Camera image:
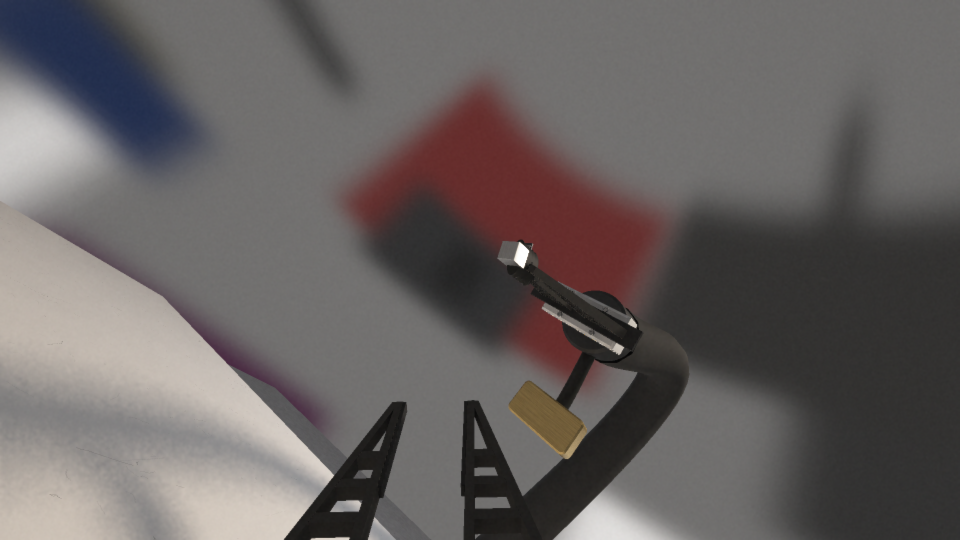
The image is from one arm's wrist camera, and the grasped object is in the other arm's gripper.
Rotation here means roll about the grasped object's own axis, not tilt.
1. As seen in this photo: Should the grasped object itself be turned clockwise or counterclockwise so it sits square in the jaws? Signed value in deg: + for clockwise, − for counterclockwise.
17
